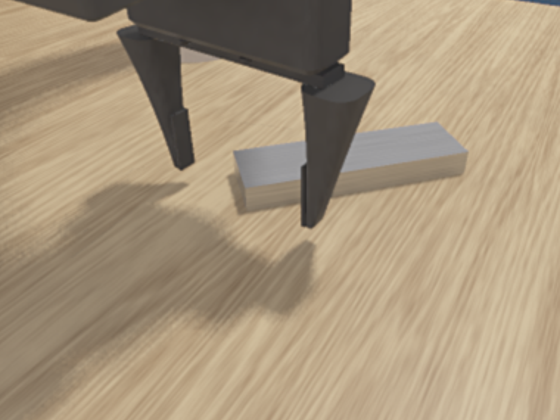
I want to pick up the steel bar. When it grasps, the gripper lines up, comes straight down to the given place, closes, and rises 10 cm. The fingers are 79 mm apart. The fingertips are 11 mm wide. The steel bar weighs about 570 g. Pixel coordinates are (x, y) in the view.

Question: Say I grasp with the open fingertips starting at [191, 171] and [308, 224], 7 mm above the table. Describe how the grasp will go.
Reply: It slips out as the fingers close.
